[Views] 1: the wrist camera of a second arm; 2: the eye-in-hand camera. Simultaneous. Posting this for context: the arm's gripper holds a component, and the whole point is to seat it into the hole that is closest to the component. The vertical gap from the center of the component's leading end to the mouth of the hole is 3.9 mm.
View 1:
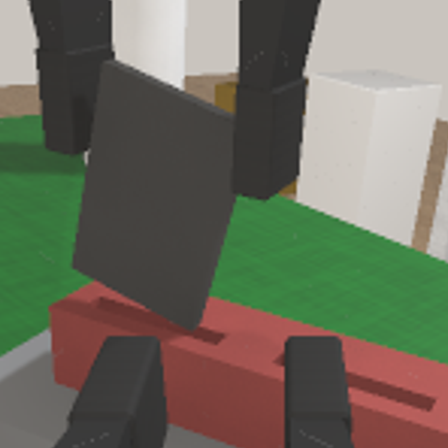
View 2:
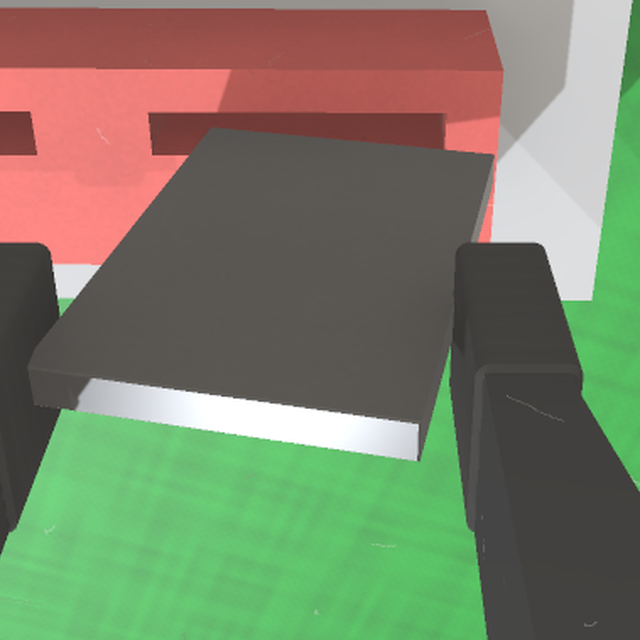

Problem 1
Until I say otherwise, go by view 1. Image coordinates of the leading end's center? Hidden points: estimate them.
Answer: (135,296)
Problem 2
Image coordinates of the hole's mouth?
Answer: (155,319)
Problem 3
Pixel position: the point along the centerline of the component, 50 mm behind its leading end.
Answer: (178,94)
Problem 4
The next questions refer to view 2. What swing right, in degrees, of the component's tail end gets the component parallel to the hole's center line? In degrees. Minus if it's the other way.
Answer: 13
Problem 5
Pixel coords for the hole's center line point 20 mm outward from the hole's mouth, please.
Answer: (289,213)
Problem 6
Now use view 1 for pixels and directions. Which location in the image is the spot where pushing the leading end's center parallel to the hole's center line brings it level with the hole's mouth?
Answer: (135,311)
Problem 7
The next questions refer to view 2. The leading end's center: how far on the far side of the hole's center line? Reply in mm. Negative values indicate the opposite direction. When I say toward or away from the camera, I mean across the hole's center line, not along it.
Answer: 0.6
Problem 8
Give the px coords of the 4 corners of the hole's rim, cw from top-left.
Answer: (147,111), (446,113), (444,156), (152,155)
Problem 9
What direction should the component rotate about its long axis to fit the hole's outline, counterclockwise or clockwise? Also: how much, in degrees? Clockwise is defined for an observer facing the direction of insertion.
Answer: 0°
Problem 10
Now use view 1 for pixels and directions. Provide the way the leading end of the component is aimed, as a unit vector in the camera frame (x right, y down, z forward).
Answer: [-0.30, 0.78, 0.55]
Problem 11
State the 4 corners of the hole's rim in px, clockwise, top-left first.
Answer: (85,304), (100,296), (228,335), (216,345)
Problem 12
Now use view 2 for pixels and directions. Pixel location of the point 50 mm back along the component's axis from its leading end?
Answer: (217,409)
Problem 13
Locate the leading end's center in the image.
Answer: (350,155)
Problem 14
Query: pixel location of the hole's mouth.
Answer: (297,134)
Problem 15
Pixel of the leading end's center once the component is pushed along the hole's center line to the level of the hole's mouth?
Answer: (350,141)
